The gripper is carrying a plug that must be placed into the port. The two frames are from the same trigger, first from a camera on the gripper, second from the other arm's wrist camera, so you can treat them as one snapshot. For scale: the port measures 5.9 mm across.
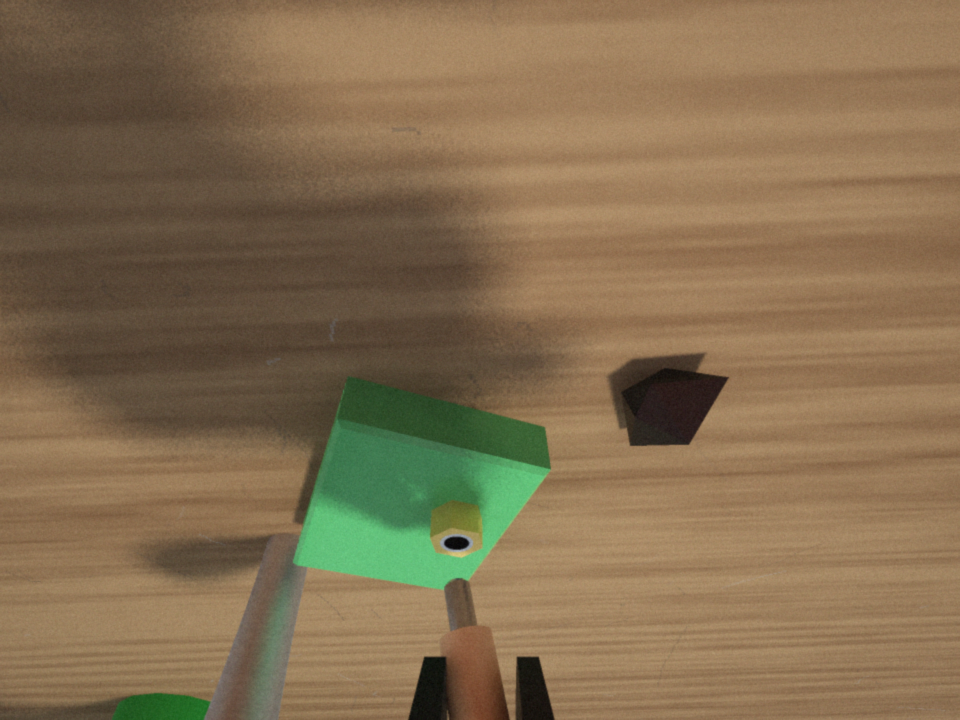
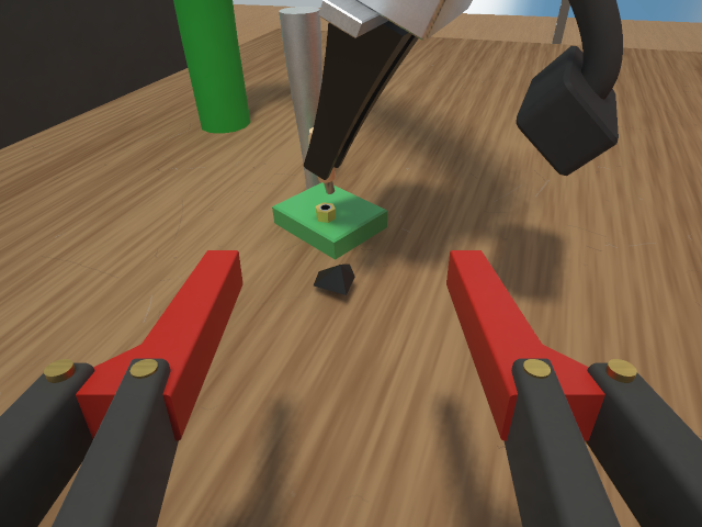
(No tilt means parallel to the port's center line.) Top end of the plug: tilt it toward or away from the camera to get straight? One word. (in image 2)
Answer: away

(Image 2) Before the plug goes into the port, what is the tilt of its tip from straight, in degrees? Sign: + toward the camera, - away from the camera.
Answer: -7°

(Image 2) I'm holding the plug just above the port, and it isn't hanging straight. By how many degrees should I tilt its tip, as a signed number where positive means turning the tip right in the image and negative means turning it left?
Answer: -8°

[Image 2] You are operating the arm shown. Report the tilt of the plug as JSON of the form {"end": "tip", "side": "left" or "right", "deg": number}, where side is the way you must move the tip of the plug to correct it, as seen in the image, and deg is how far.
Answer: {"end": "tip", "side": "left", "deg": 8}

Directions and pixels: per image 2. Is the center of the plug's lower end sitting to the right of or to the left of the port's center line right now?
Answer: Right

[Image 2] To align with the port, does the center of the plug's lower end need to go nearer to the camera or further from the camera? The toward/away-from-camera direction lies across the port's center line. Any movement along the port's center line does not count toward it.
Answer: Further

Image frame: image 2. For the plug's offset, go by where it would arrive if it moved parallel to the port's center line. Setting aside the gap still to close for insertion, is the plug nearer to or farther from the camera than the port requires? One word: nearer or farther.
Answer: nearer
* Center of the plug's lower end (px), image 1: (456, 582)
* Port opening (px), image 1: (456, 543)
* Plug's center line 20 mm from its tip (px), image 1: (474, 688)
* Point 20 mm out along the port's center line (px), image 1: (454, 632)
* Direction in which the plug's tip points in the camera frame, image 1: [-0.20, -0.69, 0.69]
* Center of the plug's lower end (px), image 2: (330, 192)
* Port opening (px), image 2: (325, 207)
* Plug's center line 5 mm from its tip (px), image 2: (329, 185)
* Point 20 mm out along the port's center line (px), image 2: (323, 178)
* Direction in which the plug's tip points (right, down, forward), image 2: [0.16, 0.68, 0.71]
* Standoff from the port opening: 11.7 mm
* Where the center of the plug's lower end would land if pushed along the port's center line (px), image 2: (331, 209)
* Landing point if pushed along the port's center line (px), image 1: (457, 532)
